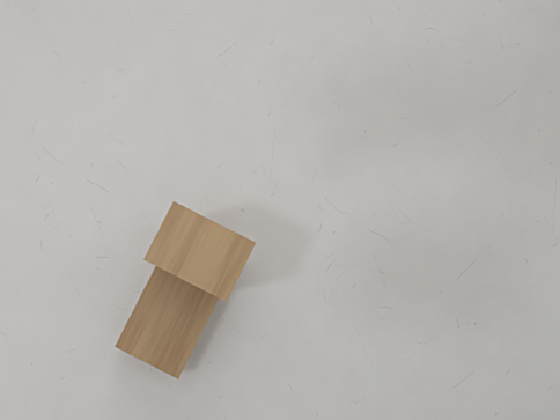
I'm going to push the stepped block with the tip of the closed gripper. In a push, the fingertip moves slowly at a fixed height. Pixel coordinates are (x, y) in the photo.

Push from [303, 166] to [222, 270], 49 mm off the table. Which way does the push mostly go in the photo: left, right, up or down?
down

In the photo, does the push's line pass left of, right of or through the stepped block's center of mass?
Right of it

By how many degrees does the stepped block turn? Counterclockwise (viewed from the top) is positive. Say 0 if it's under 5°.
-13
